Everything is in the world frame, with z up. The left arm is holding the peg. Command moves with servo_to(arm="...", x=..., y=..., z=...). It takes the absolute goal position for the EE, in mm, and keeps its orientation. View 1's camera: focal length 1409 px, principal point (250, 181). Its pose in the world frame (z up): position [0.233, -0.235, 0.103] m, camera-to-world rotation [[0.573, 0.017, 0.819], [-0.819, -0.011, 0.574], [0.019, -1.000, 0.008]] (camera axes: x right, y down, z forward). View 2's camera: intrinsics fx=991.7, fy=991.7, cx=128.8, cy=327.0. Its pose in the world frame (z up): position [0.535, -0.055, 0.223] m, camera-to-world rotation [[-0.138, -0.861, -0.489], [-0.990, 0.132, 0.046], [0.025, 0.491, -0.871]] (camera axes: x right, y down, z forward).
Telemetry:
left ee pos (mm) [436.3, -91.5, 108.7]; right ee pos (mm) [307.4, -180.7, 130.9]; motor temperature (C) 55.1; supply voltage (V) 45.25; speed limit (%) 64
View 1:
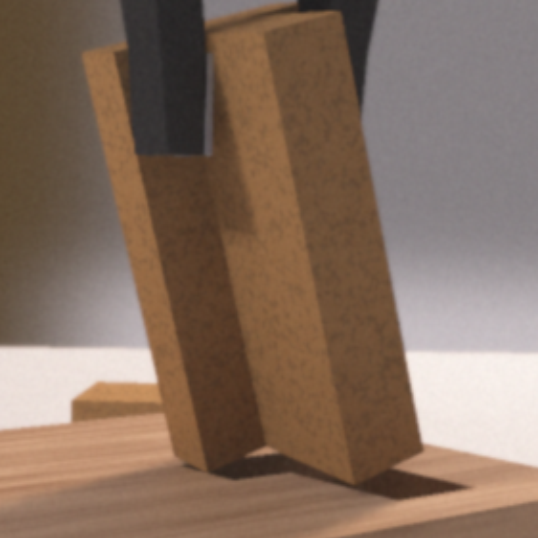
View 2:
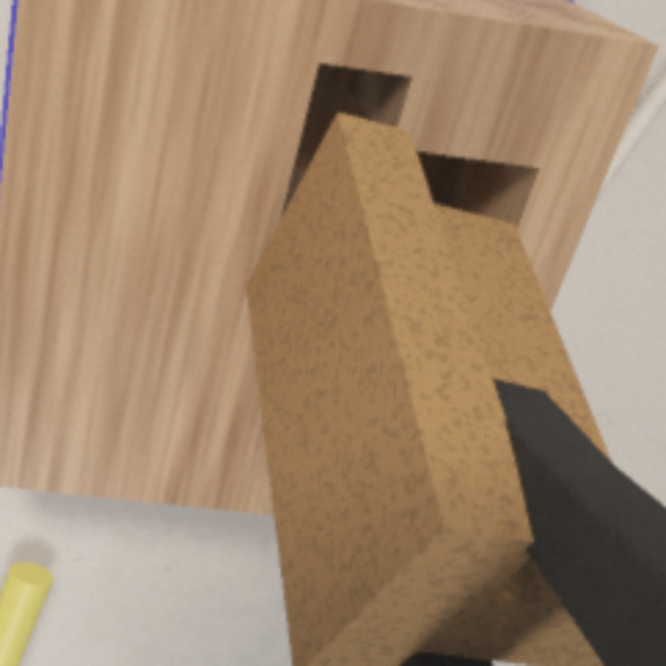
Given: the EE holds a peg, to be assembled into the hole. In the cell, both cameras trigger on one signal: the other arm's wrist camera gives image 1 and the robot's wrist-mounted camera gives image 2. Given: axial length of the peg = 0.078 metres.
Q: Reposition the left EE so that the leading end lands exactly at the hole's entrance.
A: servo_to(arm="left", x=439.3, y=-95.7, z=103.0)
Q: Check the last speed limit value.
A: 64%
